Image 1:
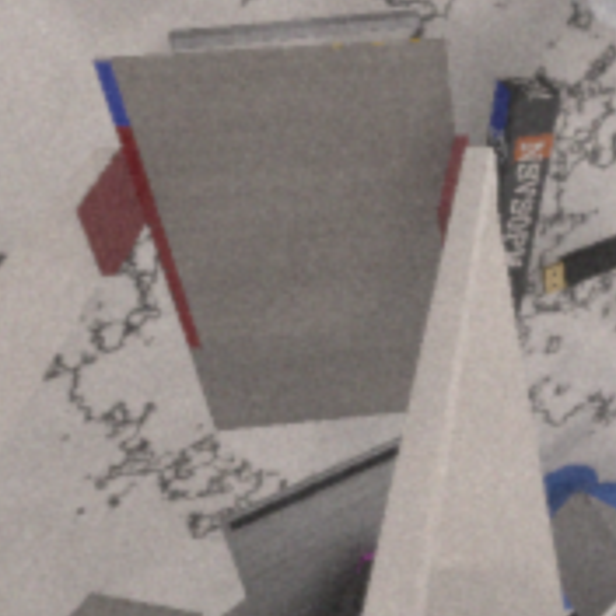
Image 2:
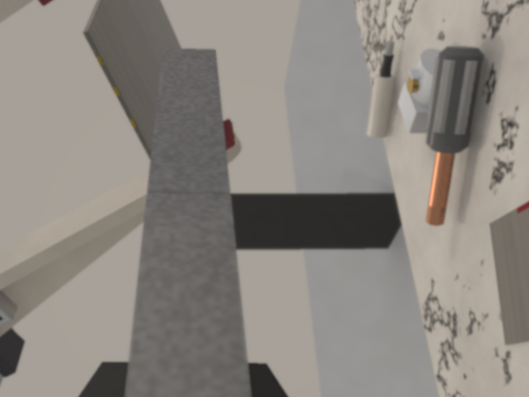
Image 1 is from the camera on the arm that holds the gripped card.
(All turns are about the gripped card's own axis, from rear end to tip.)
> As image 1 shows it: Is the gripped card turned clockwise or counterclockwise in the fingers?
counterclockwise

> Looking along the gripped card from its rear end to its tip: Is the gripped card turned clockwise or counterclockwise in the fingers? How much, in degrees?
8 degrees counterclockwise
